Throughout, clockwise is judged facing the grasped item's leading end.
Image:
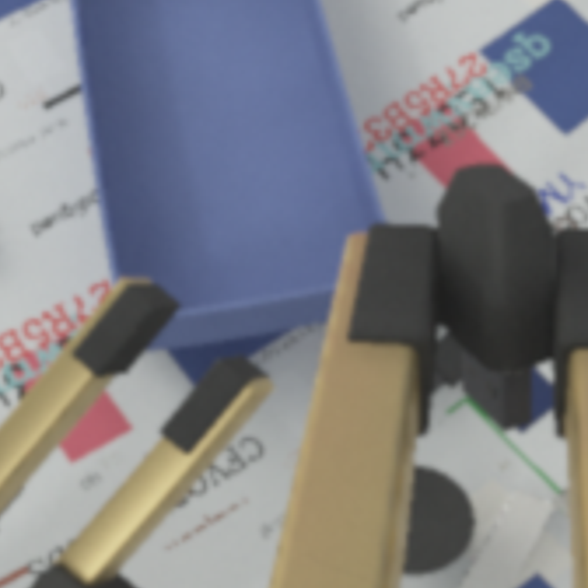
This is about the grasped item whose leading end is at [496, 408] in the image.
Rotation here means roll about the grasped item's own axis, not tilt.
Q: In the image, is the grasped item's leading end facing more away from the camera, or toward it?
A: Away
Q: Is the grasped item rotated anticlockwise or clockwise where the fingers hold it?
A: Clockwise
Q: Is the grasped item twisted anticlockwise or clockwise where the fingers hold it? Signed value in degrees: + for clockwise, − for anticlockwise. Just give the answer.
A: +29.6
